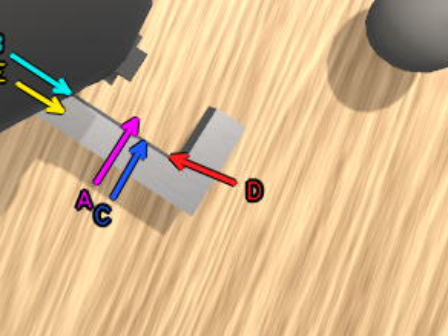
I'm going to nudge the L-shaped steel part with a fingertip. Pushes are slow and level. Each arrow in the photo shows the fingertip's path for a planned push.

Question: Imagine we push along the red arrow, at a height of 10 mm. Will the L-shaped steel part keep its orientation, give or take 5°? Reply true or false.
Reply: true
